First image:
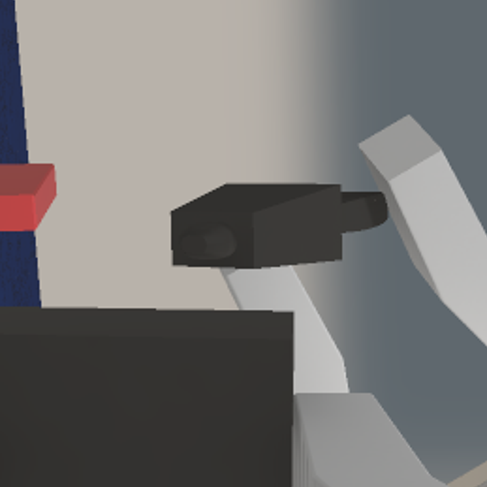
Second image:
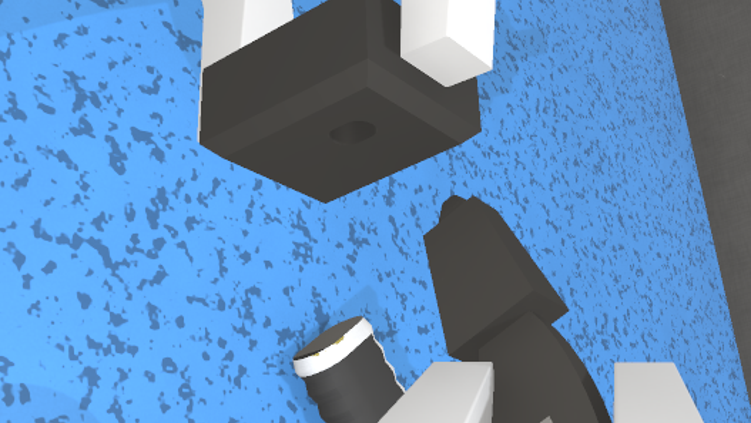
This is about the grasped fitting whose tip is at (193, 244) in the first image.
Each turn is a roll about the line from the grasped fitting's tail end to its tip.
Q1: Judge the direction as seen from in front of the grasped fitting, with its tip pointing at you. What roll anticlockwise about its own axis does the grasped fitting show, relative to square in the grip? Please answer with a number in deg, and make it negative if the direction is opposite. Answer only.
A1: -32
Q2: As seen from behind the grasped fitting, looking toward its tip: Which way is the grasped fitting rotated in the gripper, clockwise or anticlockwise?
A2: anticlockwise
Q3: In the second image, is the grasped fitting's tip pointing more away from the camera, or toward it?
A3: away
